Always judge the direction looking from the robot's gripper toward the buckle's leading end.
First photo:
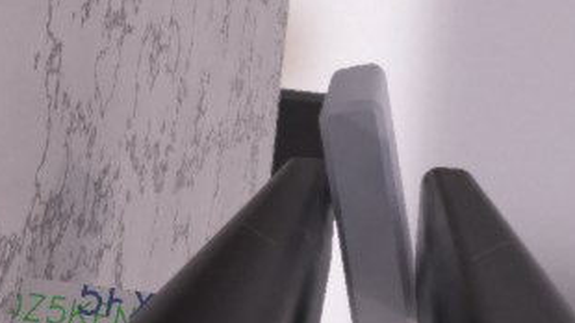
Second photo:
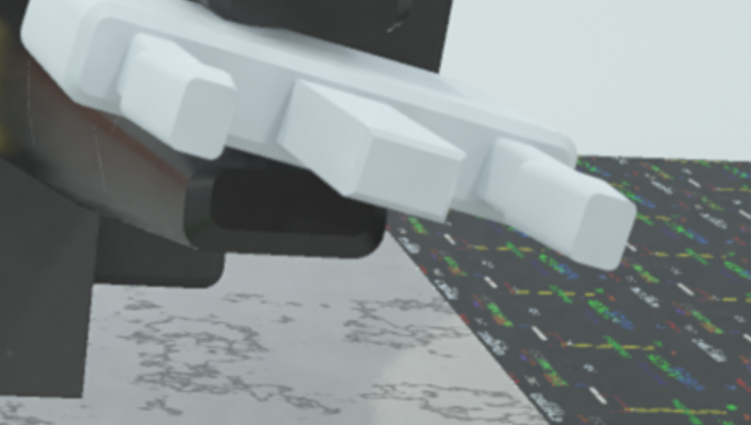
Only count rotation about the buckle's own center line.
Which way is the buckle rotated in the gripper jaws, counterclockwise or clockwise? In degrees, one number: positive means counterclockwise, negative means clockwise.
+12
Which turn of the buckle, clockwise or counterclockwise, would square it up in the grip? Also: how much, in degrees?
Clockwise, 12°
